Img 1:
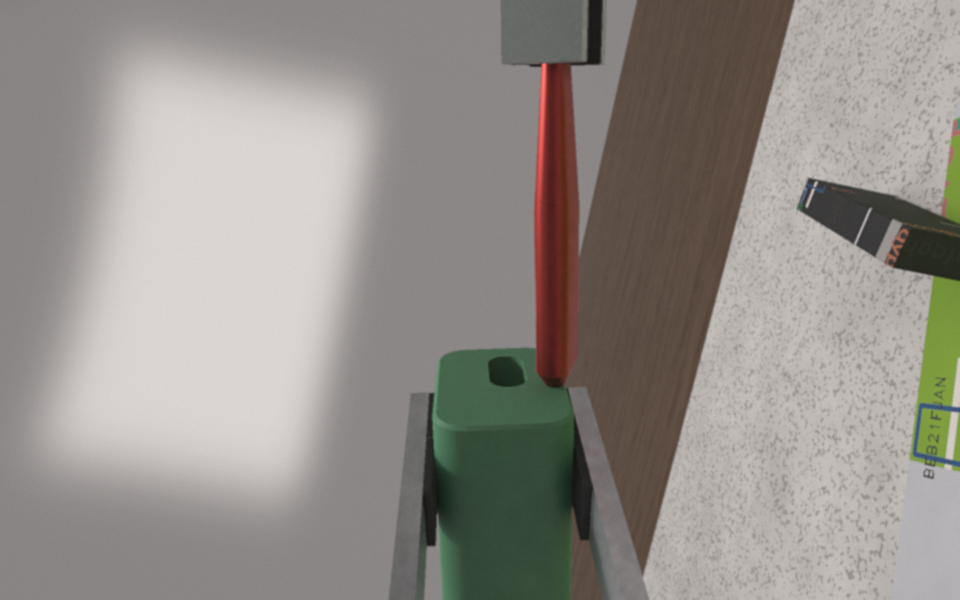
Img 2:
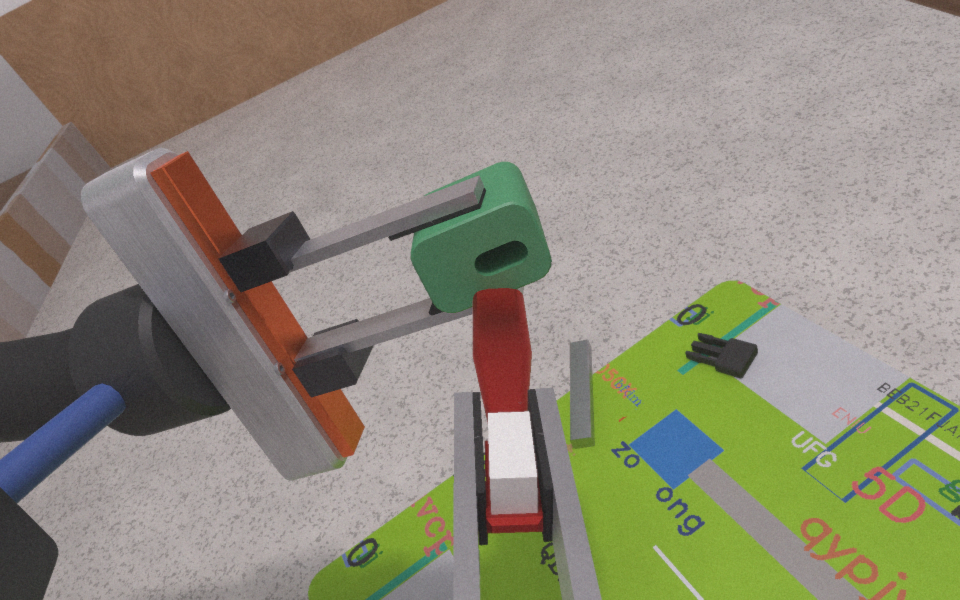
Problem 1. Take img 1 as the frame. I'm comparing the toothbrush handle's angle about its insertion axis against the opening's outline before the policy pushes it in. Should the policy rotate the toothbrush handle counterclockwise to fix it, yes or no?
Yes.
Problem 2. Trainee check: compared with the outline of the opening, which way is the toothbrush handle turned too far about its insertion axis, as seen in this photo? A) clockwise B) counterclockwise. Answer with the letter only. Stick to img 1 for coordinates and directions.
A
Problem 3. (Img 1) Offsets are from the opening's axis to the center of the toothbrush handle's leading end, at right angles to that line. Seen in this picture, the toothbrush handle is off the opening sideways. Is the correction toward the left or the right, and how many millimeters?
Toward the left, 11.9 mm
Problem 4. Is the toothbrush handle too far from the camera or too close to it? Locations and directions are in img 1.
Too close to the camera, by 4.8 mm.
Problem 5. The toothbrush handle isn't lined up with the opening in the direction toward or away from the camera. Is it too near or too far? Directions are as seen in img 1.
Too near
